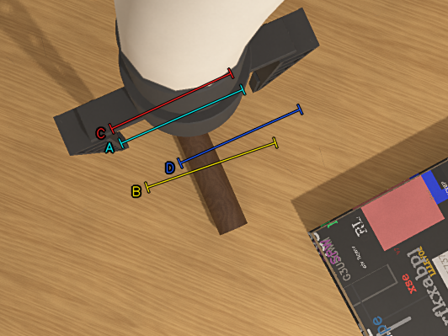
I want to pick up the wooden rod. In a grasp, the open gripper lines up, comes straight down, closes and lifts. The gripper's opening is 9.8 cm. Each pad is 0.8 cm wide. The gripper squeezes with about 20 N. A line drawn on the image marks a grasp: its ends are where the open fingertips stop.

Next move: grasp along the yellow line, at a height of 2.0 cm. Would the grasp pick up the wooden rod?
No.
